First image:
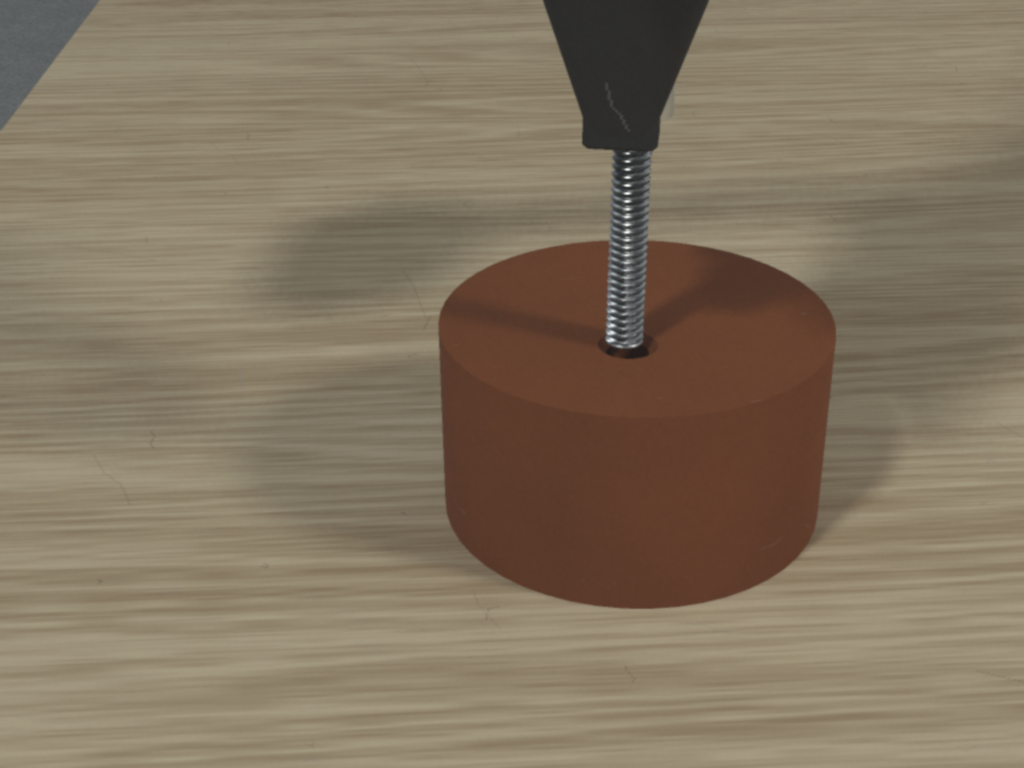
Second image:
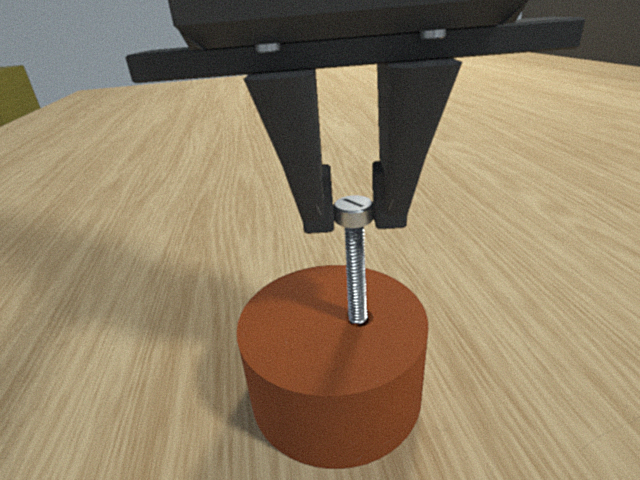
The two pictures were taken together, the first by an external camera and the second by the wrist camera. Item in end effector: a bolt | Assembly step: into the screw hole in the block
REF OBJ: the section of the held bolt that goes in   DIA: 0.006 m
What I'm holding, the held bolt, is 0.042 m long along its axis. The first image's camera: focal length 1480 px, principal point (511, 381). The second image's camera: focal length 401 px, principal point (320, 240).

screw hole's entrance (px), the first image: (627, 344)
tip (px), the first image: (624, 341)
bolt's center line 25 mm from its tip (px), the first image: (630, 190)
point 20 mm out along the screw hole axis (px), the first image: (631, 225)
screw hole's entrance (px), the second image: (359, 317)
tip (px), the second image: (357, 318)
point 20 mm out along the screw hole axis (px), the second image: (358, 267)
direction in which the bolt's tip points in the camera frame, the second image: [0.07, 0.87, 0.49]
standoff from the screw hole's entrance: 0 mm
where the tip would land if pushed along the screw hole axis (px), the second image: (357, 318)
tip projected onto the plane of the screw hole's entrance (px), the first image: (624, 342)
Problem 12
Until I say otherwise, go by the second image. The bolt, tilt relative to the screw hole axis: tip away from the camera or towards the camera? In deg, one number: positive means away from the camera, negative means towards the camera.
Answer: -1
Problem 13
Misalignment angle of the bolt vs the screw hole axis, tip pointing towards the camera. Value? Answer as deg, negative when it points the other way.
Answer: 1
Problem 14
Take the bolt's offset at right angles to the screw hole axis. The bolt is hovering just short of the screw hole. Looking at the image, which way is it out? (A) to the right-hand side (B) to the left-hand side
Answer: B
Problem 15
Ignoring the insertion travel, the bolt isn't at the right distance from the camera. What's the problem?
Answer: It's too close to the camera.
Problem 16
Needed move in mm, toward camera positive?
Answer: -1 mm
